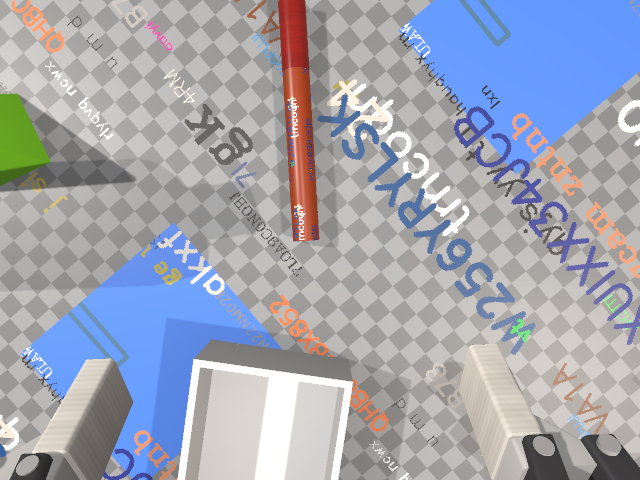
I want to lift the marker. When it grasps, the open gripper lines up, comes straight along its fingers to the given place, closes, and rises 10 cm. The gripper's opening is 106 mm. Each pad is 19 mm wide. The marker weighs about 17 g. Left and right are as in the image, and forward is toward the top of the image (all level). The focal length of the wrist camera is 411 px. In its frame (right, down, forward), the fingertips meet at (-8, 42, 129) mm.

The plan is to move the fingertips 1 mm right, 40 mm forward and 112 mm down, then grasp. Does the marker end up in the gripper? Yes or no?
No

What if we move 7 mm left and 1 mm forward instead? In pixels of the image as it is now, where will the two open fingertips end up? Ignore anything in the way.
(102, 376) and (440, 363)

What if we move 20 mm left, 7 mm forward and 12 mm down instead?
(83, 347) and (394, 335)
